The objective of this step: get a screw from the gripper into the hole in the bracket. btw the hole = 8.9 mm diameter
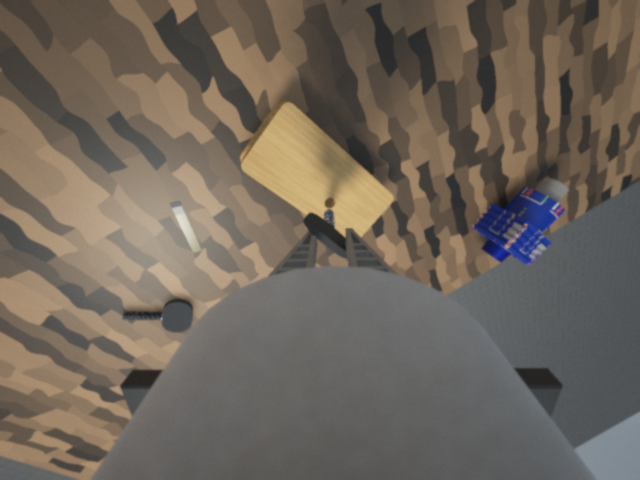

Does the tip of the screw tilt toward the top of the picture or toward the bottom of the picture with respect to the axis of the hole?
Down

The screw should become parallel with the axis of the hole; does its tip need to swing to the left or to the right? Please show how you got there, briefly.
Tip at (328, 214)
50 mm back along its center line: (328, 240)
If it were straight, that would be at (353, 247)
The difference has a component of 23.8 px to the left
At about 1.66 px/mm, that's 23.8 / 1.66 = 14.3 mm
Its rear end leans asin(14.3 / 50) = 17° that way, so its tip points to the right
=> Left

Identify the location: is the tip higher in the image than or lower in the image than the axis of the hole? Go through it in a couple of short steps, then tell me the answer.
Tip at (328, 214), hole at (329, 203)
Gap along the axis ≈ 13.3 mm
Pushed straight in, it lands at (323, 207)
Its miss has a component of 3.6 px toward the bottom of the picture
Scale that way ≈ 1.21 px/mm
Offset = 3.6 / 1.21 = 3.0 mm
=> Lower
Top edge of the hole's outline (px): (330, 197)
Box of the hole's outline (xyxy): [324, 197, 335, 208]
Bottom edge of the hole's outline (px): (329, 208)
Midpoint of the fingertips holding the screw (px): (331, 236)
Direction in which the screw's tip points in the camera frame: [0.03, -0.38, 0.92]
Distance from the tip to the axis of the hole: 5.6 mm
